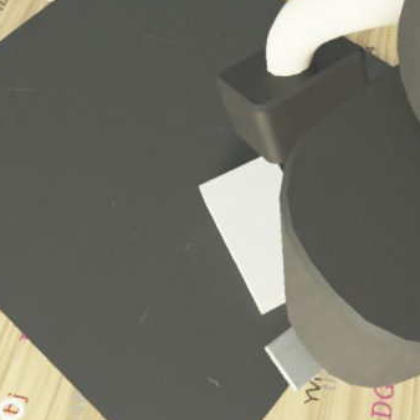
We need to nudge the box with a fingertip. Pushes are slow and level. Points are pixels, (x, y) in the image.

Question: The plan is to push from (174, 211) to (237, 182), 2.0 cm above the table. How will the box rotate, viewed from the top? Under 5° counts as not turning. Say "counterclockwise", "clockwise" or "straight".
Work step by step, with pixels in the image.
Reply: In the image, it goes mostly right.
The center of mass is at (266, 231). Projected to the push's height, it's at (265, 226).
The push's line passes above the center of mass.
Pushing right, above the center of mass, turns it clockwise.
Answer: clockwise
